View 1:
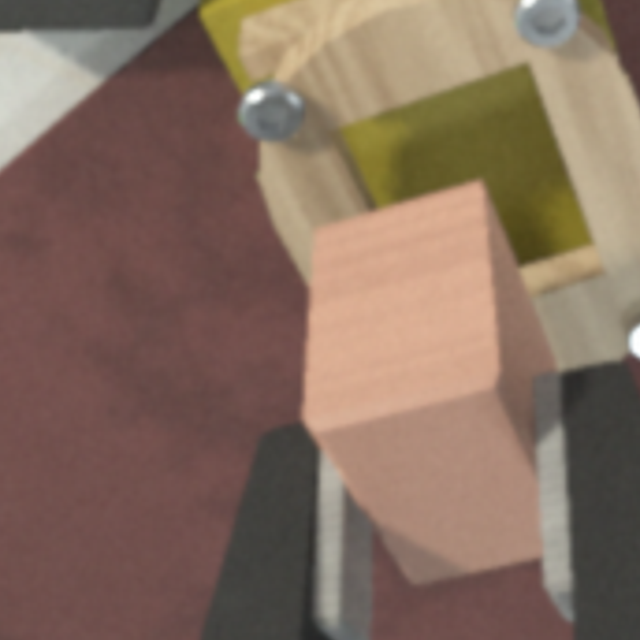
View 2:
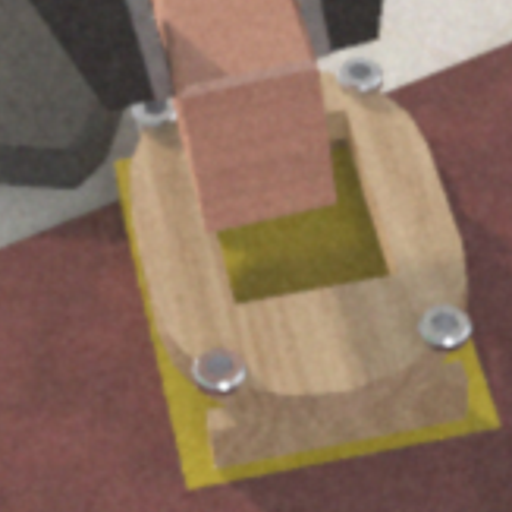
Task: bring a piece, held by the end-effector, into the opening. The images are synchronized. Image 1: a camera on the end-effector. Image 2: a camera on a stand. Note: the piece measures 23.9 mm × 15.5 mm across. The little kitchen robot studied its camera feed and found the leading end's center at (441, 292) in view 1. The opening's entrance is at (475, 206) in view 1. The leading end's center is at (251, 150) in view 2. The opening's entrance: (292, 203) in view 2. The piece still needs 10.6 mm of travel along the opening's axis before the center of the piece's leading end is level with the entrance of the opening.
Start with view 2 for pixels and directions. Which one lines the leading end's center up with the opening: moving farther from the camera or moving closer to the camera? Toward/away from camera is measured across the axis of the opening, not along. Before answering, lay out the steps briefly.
View 2: leading end at (251, 150), opening at (292, 203)
View 1: leading end at (441, 292), opening at (475, 206)
Let g be the gap along the axis, d the offset away from view 2's camera, and s the offset to the right in view 2
s ≈ -4.6 mm
In view 2 it looks 6.5 mm out along the axis: 0.68 g + 0.73 d + 0.01 s = 6.5
In view 1 it looks 7.2 mm out along the axis: 0.63 g - 0.78 d - 0.01 s = 7.2
Solving: g = 10.4 mm, d = -0.7 mm
So: Farther
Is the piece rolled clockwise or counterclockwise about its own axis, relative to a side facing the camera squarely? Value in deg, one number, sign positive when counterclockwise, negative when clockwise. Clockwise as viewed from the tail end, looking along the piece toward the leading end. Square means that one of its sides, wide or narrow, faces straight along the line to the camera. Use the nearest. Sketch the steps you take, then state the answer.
Across its leading end, its midline runs from (194, 163) to (308, 137)
Square to the camera, that would run from (194, 159) to (309, 140)
So it's rolled about 5° counterclockwise
So: 5
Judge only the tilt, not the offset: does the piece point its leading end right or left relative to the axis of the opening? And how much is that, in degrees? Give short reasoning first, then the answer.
Leading end at (251, 150)
20 mm back along its center line: (232, 29)
If it were straight, that would be at (243, 27)
The difference has a component of 11.4 px left
At about 8.81 px/mm, that's 11.4 / 8.81 = 1.3 mm
Its tail end leans asin(1.3 / 20) = 4° that way, so its leading end points right
So: Right, 4°
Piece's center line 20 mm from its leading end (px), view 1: (450, 458)
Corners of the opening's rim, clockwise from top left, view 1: (327, 131), (529, 60), (605, 274), (428, 331)
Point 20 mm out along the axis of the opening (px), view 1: (501, 347)
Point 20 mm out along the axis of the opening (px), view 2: (286, 86)
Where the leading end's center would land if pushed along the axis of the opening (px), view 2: (255, 210)
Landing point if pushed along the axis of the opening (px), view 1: (431, 221)
